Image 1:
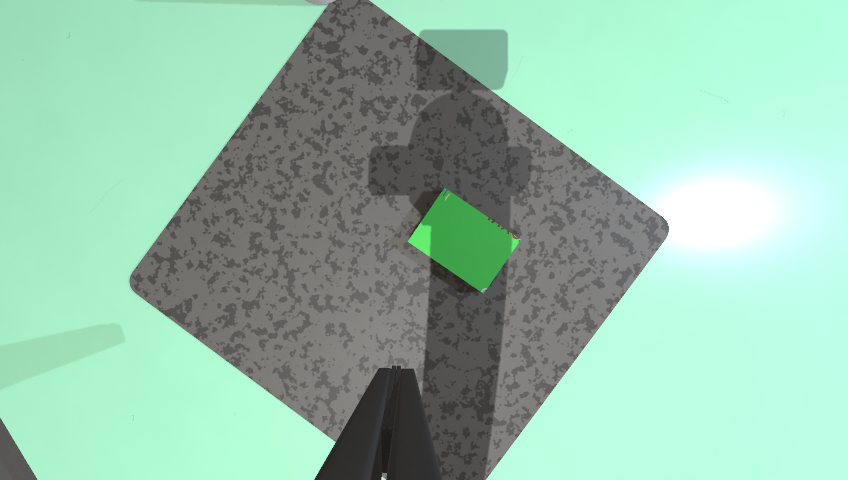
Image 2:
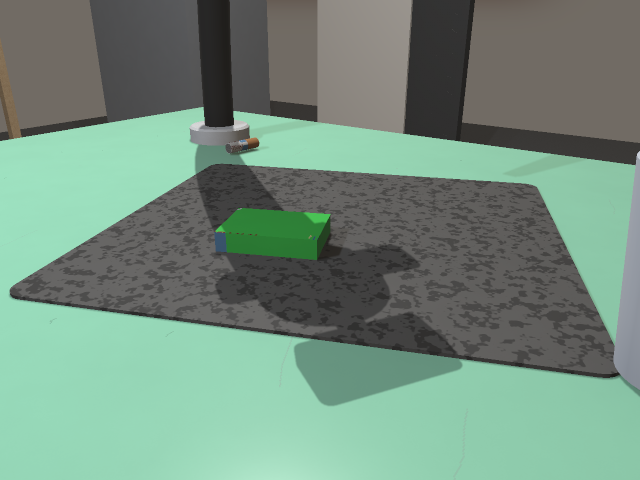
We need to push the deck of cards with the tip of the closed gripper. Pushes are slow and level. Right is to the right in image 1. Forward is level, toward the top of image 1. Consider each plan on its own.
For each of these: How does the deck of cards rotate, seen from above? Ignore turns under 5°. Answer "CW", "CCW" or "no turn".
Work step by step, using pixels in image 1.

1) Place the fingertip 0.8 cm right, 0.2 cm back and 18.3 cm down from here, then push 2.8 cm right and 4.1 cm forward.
Center of mass: (463, 240)
Path: (424, 296) to (454, 252)
The line of the push goes through the center of mass.
That leaves almost no lever to turn it.
Answer: no turn

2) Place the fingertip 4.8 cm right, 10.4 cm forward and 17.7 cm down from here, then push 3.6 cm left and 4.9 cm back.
Center of mass: (463, 240)
Path: (467, 180) to (427, 234)
Looking along the push, its line passes 3.0 cm right of the center of mass.
Pushing on the right turns it counterclockwise.
Answer: CCW

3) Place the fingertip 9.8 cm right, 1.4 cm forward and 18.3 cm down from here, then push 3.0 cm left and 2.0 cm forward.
Center of mass: (463, 240)
Path: (520, 279) to (488, 257)
The line of the push goes through the center of mass.
That leaves almost no lever to turn it.
Answer: no turn

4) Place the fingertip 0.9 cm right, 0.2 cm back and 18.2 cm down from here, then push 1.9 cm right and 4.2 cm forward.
Center of mass: (463, 240)
Path: (425, 296) to (445, 251)
Looking along the push, its line passes 1.0 cm left of the center of mass.
Pushing on the left turns it clockwise.
Answer: CW

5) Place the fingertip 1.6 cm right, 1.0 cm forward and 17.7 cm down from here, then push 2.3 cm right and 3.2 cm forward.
Center of mass: (463, 240)
Path: (431, 284) to (456, 248)
Looking along the push, its line passes 0.1 cm left of the center of mass.
That leaves almost no lever to turn it.
Answer: no turn
